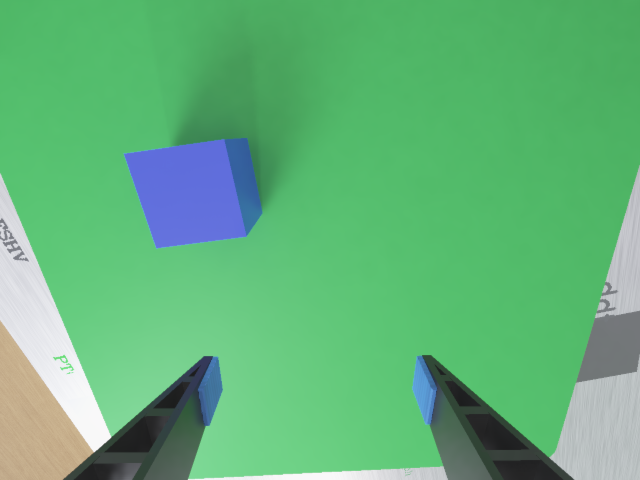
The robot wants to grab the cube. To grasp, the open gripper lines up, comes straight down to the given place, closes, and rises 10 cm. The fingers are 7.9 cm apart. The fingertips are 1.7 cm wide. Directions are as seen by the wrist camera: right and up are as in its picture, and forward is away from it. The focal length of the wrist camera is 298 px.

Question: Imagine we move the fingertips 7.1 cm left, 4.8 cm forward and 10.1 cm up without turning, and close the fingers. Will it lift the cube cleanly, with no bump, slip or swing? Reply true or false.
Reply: true

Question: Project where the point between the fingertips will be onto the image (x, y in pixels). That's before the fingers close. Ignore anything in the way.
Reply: [193, 157]

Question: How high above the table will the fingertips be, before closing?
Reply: 2.2 cm

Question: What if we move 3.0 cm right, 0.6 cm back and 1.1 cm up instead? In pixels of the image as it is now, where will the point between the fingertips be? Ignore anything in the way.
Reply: [394, 349]

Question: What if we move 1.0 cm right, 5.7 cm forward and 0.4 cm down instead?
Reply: [335, 336]

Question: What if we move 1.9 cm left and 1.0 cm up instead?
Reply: [272, 348]

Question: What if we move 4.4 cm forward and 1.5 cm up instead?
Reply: [318, 310]
